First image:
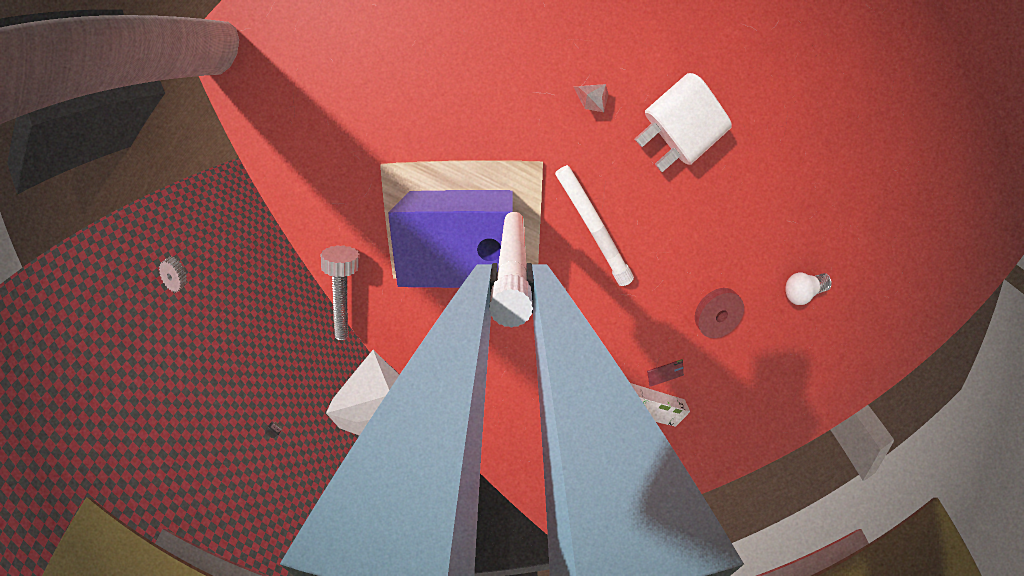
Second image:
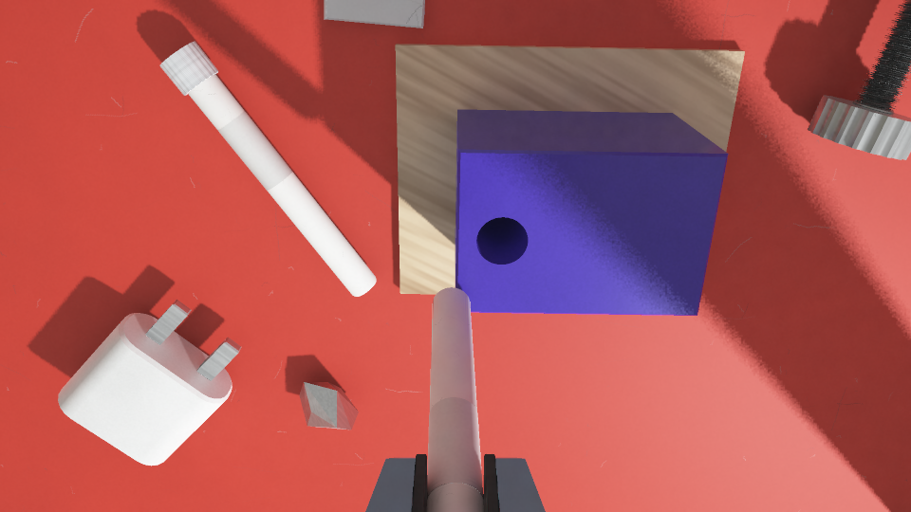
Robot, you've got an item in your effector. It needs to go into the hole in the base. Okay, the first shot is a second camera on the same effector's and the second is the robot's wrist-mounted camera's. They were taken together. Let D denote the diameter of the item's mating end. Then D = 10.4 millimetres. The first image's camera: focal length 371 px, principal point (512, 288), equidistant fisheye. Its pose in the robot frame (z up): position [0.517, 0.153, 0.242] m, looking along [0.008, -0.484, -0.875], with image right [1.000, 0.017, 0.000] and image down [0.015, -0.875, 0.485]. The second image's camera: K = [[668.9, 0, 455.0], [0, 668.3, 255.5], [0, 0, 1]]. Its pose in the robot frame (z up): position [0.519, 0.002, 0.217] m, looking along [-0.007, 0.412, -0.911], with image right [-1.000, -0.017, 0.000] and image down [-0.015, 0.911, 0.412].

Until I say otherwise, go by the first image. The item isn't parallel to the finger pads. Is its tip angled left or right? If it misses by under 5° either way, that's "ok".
ok
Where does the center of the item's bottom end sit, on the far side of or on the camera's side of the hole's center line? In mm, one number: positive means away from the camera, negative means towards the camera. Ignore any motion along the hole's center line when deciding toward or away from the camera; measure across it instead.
-18.6
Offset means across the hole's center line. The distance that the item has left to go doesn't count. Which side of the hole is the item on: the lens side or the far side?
the lens side
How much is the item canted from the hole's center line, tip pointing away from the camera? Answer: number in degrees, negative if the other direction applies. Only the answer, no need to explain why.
3
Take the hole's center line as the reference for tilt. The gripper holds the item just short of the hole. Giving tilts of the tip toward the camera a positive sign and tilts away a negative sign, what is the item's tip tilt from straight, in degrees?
-3°
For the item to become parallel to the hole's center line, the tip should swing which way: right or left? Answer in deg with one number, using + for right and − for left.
-1
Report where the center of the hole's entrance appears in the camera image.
(489, 249)
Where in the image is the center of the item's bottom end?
(514, 220)
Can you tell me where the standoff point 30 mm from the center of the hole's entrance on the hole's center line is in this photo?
(486, 274)
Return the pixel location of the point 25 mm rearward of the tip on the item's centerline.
(513, 235)
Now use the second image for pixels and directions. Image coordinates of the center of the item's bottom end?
(451, 302)
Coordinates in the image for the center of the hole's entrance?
(502, 241)
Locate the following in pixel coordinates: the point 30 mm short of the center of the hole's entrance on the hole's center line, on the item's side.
(510, 293)
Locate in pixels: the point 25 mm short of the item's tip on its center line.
(452, 355)
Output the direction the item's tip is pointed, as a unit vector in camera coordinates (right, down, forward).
[-0.02, -0.46, 0.89]
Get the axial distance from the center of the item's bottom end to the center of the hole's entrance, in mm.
1.5
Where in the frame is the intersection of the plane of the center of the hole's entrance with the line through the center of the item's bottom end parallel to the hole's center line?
(451, 299)
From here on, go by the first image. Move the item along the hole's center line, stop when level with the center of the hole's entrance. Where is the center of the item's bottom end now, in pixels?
(514, 219)
